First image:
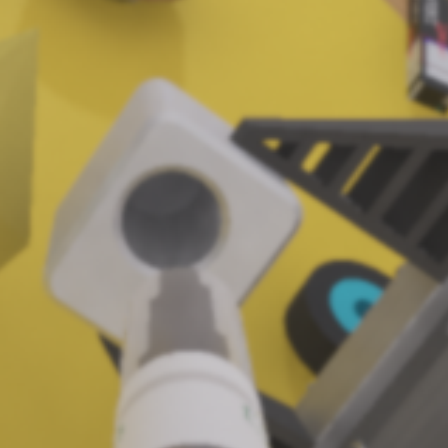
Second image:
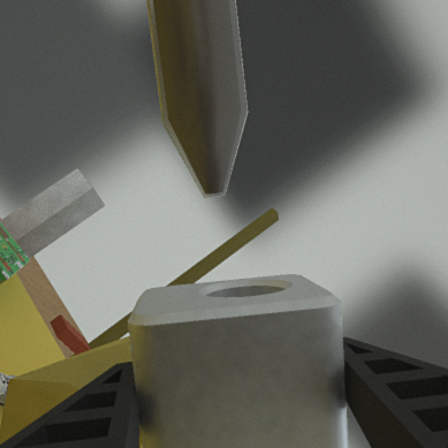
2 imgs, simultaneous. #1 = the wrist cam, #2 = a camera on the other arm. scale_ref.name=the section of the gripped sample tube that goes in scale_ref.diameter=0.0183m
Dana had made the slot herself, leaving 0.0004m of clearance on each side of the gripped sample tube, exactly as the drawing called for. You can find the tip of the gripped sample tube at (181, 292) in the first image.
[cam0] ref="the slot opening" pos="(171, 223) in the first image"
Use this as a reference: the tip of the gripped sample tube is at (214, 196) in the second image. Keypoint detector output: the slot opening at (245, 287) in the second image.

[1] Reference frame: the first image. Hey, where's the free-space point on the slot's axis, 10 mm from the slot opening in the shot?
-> (174, 236)
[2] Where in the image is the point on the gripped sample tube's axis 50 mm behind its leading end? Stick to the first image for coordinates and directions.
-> (187, 401)
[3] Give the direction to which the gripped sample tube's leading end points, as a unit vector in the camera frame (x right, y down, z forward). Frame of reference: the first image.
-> [0.03, -0.38, 0.92]
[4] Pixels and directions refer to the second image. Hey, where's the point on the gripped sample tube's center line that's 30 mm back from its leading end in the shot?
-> (197, 52)
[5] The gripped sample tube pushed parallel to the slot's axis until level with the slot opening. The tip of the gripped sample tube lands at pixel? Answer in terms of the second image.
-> (223, 293)
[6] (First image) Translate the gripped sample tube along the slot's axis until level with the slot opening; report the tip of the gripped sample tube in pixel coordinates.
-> (174, 261)
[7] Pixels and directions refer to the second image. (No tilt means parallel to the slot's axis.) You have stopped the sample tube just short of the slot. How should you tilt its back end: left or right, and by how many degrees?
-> Right, 1.9°
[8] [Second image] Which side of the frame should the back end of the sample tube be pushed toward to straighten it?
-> Right
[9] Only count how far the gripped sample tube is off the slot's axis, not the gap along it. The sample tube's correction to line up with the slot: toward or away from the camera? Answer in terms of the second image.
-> Away
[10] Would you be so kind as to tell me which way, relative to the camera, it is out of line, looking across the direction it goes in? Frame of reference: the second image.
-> Toward the camera
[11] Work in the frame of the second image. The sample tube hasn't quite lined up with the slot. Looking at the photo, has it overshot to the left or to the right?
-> It has overshot to the left.
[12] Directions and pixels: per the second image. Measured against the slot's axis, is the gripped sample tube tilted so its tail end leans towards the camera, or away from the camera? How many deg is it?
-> away, 1.5°
